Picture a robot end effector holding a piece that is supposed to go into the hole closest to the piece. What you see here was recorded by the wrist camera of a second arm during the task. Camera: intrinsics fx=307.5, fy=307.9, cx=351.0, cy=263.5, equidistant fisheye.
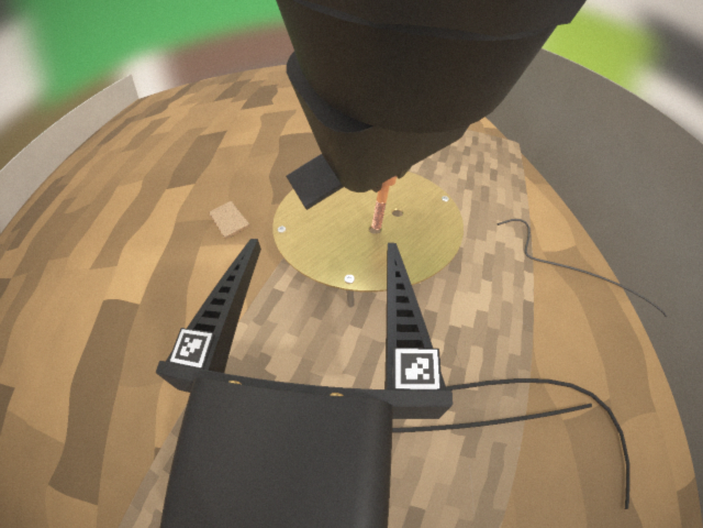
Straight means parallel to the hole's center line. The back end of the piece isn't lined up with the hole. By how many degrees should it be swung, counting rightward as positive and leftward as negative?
-7.3°
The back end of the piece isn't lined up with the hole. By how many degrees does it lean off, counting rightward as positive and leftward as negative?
+7.3°
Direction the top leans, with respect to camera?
Away from the camera.
